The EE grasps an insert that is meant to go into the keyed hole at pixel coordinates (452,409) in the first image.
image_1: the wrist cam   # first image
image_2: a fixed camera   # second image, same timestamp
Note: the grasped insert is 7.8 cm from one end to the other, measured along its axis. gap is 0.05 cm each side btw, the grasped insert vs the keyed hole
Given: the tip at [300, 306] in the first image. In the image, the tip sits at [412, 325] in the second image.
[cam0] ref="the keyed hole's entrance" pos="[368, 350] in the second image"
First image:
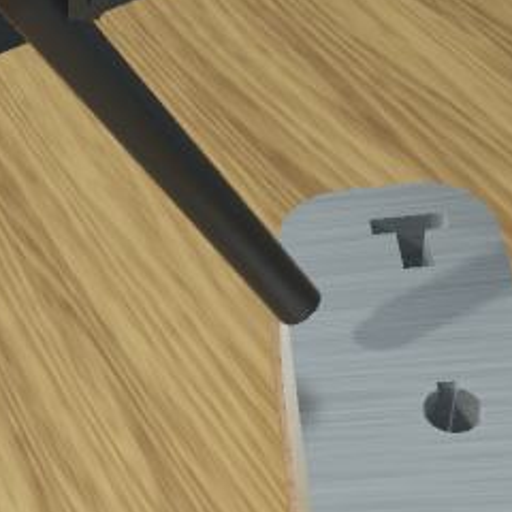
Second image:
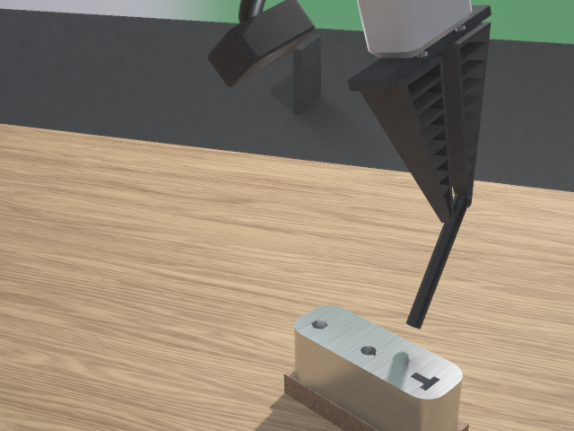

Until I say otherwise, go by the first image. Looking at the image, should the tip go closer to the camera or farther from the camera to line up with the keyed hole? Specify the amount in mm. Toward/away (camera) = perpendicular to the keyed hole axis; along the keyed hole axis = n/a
8.7 mm closer
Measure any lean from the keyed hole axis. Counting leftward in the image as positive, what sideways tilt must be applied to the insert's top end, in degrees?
-28°
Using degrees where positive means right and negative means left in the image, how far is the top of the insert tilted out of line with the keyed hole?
-28°
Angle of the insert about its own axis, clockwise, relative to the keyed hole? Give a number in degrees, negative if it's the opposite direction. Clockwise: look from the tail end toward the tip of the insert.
-3
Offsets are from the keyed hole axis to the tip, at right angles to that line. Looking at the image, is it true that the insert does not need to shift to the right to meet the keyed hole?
No
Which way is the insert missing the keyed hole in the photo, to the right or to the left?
It's missing it to the left.
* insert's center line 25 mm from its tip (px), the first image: [213, 207]
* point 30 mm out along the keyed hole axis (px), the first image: [476, 273]
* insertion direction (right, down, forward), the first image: [0.19, 0.62, 0.76]
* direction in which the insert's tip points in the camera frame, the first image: [0.63, 0.53, 0.57]
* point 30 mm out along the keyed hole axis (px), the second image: [369, 305]
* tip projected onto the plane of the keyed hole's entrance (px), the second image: [410, 343]
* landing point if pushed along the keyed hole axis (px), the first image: [300, 356]
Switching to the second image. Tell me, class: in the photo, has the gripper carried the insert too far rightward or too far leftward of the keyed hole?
It has carried it too far rightward.
